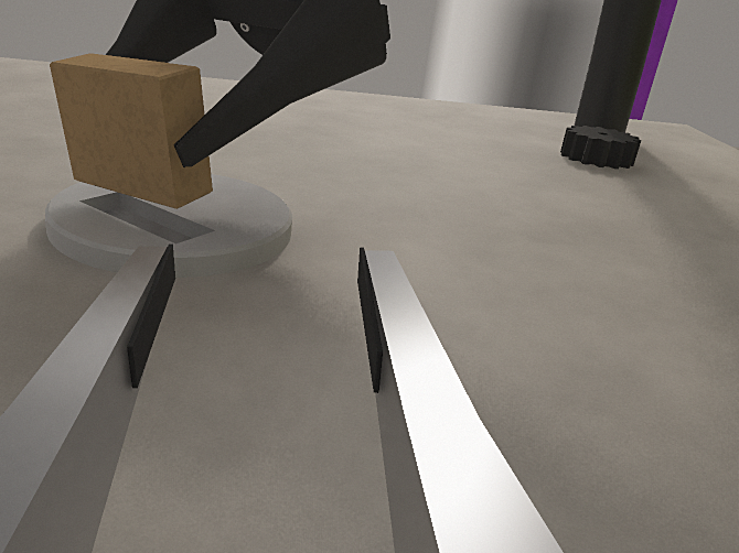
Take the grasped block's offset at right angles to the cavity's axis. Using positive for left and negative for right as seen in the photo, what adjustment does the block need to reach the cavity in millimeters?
-1 mm
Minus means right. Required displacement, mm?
-1 mm
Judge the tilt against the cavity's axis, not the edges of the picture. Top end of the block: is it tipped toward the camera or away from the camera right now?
toward
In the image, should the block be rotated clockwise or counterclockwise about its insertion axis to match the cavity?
clockwise
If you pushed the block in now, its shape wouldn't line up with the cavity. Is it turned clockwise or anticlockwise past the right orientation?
It's turned anticlockwise past it.
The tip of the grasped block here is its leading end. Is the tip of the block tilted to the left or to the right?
The tip is tilted to the right.
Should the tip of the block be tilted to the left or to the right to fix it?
The tip should be tilted to the left.
